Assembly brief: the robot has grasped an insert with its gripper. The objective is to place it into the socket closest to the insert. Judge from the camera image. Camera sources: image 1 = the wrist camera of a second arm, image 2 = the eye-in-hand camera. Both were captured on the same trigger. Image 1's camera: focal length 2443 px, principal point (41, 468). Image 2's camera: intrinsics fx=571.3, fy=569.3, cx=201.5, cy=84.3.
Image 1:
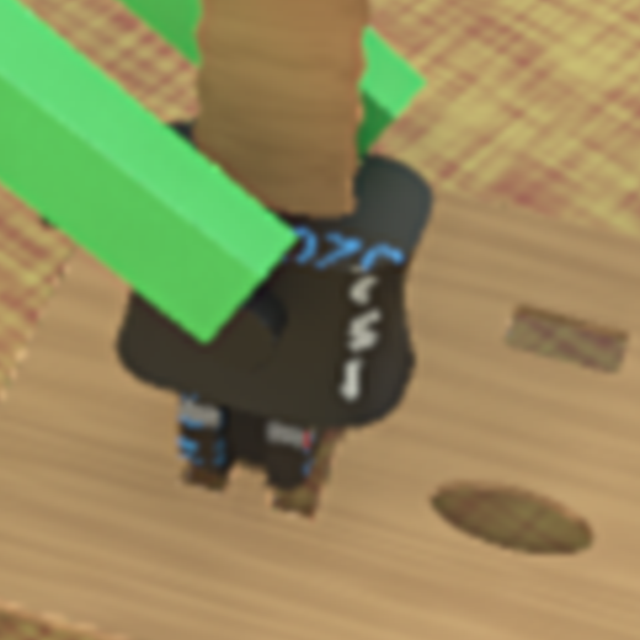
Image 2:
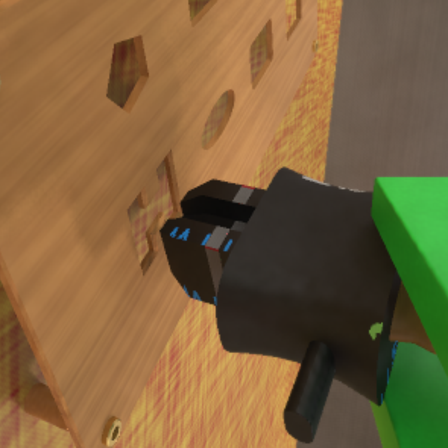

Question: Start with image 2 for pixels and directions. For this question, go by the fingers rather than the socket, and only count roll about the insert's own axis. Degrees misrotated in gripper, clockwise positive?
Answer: -14°
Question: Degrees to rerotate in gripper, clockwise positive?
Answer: +14°
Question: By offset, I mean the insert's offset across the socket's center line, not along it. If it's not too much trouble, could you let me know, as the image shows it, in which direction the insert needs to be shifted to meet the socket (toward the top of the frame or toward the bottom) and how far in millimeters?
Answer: Toward the top of the frame, 2 mm
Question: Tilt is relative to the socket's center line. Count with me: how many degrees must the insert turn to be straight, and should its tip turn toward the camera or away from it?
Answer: 5 degrees, toward the camera.
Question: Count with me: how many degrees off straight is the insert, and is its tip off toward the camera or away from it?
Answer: 5 degrees, away from the camera.
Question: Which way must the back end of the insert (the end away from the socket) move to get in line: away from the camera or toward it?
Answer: Away from the camera
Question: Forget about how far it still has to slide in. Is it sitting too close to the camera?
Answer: No
